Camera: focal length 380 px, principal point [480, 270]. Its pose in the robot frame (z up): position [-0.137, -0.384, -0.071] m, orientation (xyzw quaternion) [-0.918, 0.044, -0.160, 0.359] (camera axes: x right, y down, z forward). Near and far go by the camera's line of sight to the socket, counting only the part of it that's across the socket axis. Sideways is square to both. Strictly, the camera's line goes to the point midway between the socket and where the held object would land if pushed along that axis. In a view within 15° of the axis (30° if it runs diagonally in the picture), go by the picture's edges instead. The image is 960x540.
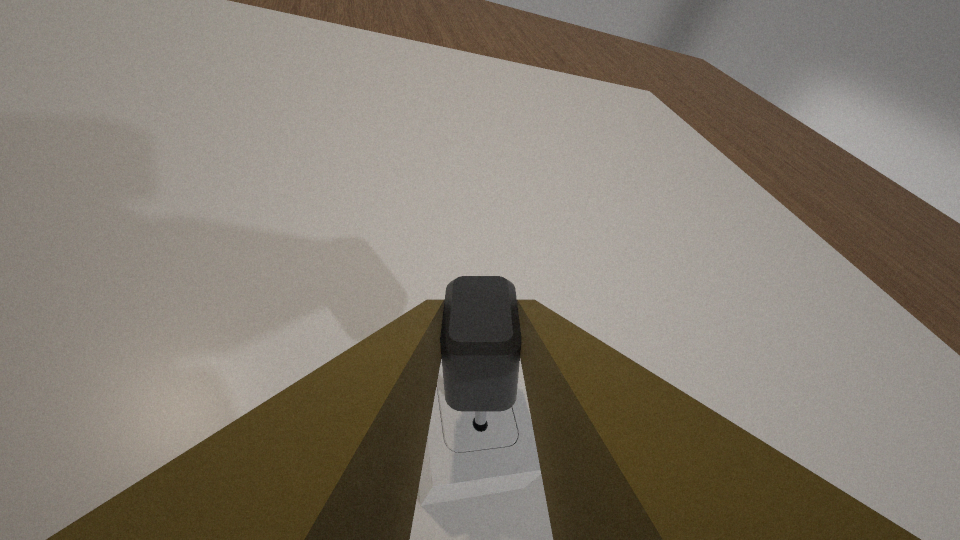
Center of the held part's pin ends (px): [480, 399]
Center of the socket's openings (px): [475, 401]
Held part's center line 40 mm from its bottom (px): [480, 325]
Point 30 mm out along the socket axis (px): [496, 365]
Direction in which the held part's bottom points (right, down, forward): [0.00, 0.82, 0.58]
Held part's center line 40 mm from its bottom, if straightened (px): [512, 345]
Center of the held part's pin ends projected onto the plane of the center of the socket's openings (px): [475, 407]

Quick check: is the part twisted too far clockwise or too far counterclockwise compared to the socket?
clockwise

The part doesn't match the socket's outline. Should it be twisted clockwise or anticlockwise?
anticlockwise

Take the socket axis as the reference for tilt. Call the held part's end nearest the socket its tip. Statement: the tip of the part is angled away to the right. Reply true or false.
true

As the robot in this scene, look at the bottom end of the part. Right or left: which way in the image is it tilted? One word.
right

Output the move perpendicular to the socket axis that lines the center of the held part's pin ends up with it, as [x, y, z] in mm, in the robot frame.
[0.6, 2.7, 0.0]

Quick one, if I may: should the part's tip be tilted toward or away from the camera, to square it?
Away

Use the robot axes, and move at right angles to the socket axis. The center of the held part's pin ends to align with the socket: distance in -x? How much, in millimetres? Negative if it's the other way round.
-1

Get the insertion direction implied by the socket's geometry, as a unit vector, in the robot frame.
[0.00, 0.00, -1.00]

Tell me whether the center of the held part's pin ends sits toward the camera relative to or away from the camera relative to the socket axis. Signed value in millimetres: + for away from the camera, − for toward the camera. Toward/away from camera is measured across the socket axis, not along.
-2

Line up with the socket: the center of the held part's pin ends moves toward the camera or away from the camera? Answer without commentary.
Away
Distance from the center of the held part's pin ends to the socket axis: 3 mm
